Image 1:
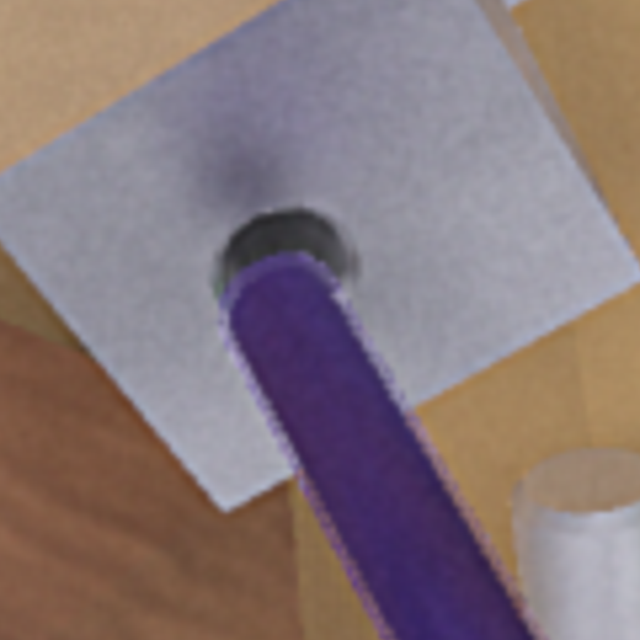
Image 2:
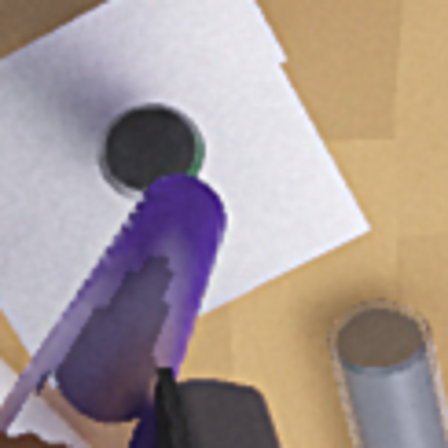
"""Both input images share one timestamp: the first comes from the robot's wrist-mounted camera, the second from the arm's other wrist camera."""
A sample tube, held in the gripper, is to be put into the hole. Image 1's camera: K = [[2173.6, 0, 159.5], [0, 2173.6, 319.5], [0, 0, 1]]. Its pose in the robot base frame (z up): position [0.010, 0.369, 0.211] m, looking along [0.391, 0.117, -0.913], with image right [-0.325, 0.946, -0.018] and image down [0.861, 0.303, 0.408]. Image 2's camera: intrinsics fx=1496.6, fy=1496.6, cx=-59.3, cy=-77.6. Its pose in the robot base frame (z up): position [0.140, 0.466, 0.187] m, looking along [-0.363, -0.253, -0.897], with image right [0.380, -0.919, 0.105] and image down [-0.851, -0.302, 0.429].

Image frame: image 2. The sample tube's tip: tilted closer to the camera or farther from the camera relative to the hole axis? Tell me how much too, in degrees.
Farther, 19°

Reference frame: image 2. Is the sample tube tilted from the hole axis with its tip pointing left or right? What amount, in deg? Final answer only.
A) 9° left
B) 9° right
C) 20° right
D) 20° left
B

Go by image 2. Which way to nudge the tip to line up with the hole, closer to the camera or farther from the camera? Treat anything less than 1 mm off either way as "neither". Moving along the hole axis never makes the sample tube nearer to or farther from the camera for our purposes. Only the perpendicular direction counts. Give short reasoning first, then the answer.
Image 2: tip at x=182, y=217, hole at x=151, y=153
Image 1: tip at x=271, y=294, hole at x=285, y=270
Let g be the gap along the axis, d the offset away from image 2's camera, and s the offset to the right in image 2
s ≈ 0.9 mm
In image 2 it looks 7.0 mm out along the axis: 0.44 g + 0.9 d - 0.01 s = 7.0
In image 1 it looks 1.4 mm out along the axis: 0.55 g - 0.83 d + 0.12 s = 1.4
Solving: g = 8.1 mm, d = 3.8 mm
Answer: Closer
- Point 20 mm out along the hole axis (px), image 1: x=324, y=423
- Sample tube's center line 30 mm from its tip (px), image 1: x=451, y=616
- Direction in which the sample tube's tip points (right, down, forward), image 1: [-0.36, -0.70, 0.62]
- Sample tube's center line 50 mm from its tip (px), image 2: x=111, y=361
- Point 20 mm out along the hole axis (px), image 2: x=181, y=242
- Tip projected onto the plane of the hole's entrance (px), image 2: x=169, y=182
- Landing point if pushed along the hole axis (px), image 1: x=257, y=236

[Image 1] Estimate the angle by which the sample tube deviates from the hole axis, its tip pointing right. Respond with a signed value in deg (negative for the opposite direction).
-12

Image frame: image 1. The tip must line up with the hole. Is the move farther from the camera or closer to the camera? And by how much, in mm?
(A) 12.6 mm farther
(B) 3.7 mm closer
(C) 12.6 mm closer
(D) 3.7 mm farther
D
